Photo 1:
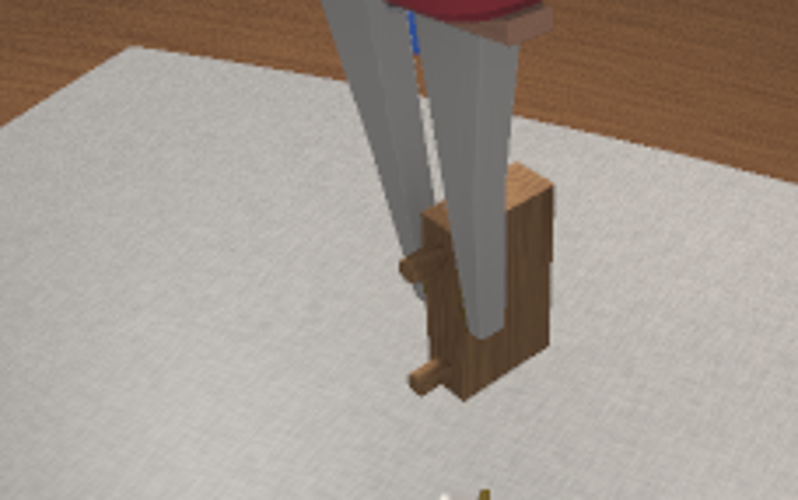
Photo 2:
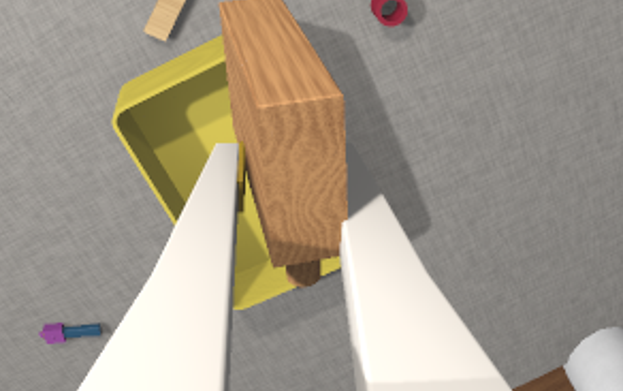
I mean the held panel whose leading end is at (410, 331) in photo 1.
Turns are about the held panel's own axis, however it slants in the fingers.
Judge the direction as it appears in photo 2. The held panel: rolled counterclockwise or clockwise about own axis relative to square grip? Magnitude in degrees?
Counterclockwise, 10°
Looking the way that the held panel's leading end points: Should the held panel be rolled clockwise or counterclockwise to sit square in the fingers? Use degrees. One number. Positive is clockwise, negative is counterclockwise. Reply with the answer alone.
10
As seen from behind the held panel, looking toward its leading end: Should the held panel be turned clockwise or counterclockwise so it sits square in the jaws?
Clockwise
